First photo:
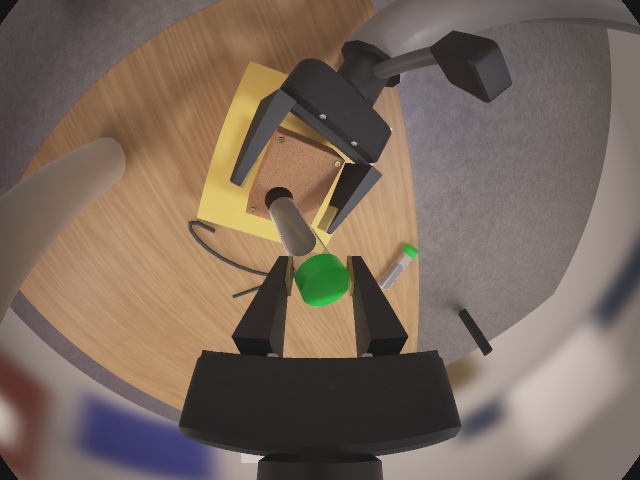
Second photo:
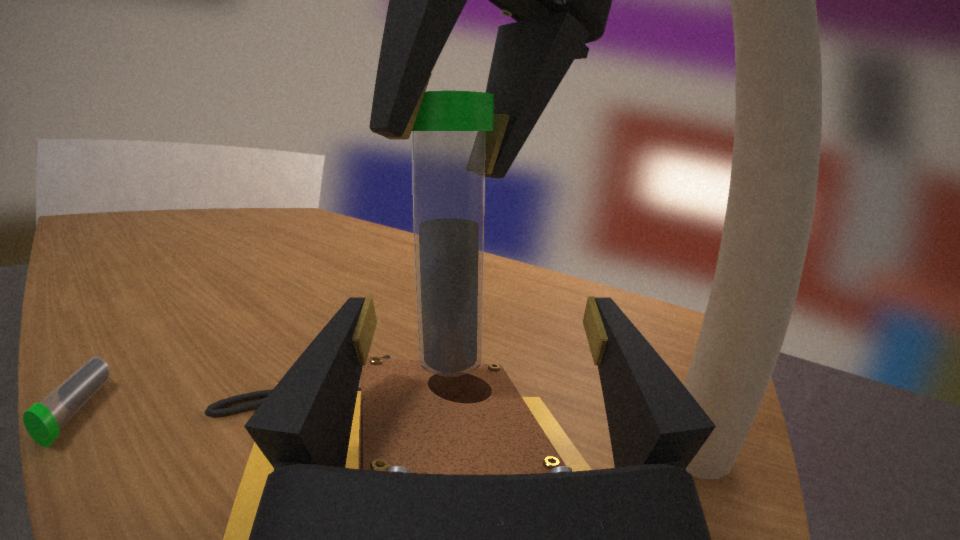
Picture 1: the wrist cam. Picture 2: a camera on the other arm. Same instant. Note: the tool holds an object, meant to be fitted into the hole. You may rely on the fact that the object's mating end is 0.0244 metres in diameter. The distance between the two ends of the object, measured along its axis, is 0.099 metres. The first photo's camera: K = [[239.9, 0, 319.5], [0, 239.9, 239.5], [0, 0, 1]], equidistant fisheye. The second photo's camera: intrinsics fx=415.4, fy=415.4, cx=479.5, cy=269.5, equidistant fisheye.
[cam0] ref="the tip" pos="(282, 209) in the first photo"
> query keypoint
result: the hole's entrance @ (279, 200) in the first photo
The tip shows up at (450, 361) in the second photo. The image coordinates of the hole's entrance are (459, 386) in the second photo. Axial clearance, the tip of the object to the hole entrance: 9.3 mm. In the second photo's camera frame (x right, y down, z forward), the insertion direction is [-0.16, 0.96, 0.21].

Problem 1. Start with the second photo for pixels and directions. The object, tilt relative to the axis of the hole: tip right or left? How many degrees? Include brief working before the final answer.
Tip at (450, 361)
50 mm back along its center line: (448, 237)
If it were straight, that would be at (470, 236)
The difference has a component of 20.1 px left
At about 2.81 px/mm, that's 20.1 / 2.81 = 7.2 mm
Its tail end leans asin(7.2 / 50) = 8° that way, so its tip points right
Answer: 8 degrees right
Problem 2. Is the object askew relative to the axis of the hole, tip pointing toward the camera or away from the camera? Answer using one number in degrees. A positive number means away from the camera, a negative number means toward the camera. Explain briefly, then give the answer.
If it were straight, the object would be seen about 65° from end-on
It's seen about 58° from end-on
Its tail end leans 65 - 58 = 7° toward the camera, so its tip points away from the camera
Answer: 7
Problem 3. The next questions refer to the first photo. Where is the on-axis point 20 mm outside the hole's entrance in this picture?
(279, 210)
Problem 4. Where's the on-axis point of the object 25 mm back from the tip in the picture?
(290, 223)
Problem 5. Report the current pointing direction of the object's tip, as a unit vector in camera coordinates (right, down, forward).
[-0.36, -0.53, 0.77]
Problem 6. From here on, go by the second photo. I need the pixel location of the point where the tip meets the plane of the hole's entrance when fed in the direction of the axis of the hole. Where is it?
(447, 382)
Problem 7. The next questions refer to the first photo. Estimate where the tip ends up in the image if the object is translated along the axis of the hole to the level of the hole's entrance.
(282, 204)
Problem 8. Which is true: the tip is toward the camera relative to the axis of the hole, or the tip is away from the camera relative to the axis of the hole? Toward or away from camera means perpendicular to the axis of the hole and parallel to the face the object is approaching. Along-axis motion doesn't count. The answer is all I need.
Away
